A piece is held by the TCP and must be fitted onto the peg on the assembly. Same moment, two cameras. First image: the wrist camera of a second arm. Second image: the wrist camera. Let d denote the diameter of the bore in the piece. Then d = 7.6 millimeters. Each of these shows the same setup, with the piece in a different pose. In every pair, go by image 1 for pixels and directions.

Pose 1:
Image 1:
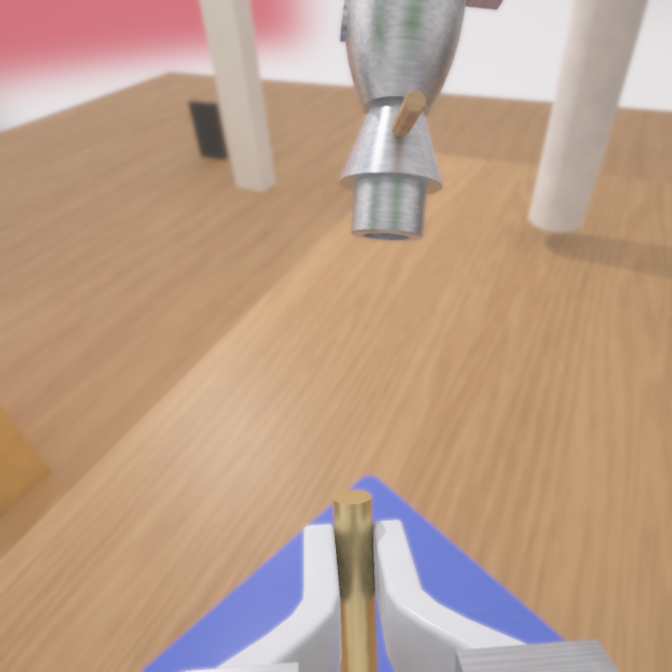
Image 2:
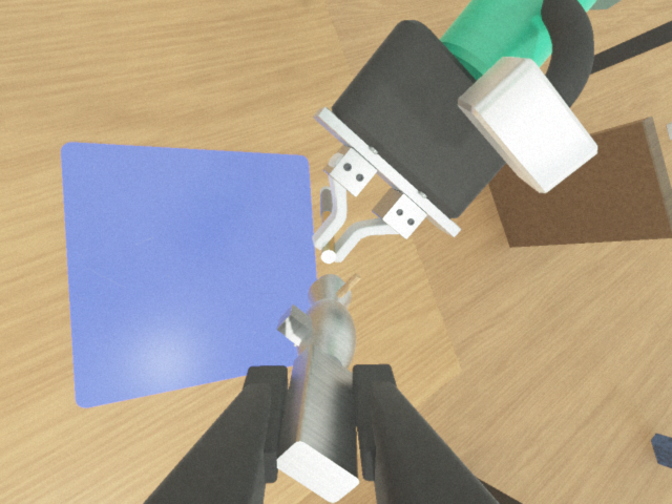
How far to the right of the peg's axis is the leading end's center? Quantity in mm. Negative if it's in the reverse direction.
7.5
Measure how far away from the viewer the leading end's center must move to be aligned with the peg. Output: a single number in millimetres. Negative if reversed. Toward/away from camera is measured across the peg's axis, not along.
6.6
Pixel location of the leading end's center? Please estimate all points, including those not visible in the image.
[386, 236]
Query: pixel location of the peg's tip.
[352, 496]

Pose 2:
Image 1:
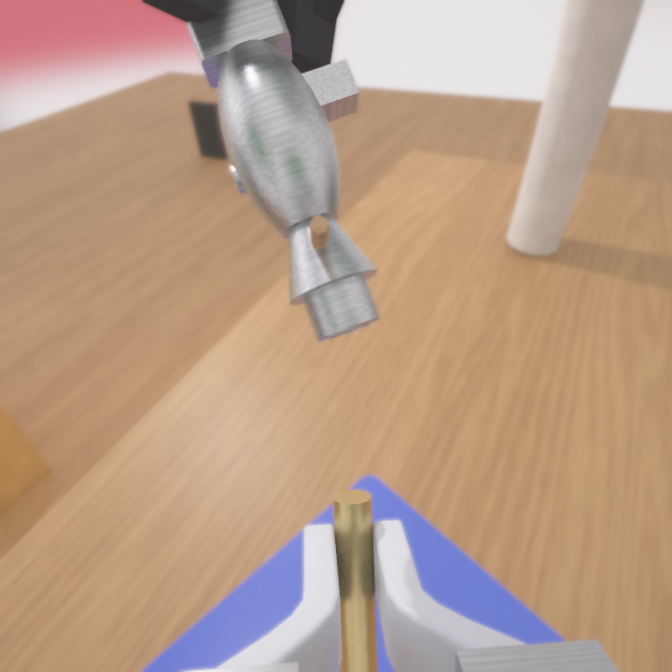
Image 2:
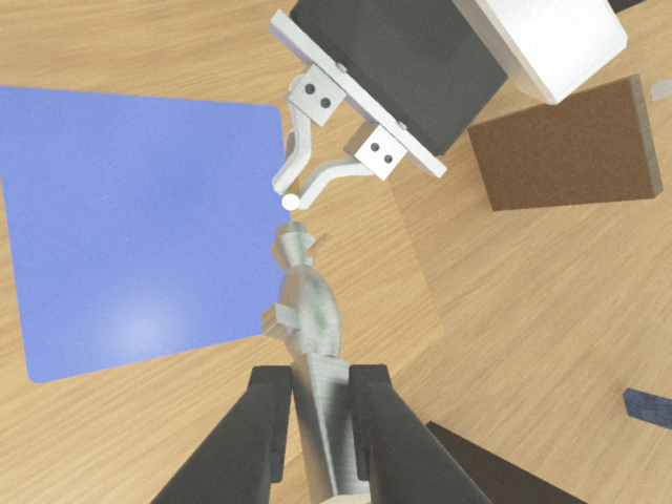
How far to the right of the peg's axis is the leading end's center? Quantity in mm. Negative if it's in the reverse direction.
0.7
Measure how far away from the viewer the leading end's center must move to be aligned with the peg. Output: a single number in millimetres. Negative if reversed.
1.5
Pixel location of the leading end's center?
[349, 330]
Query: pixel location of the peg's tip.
[352, 496]
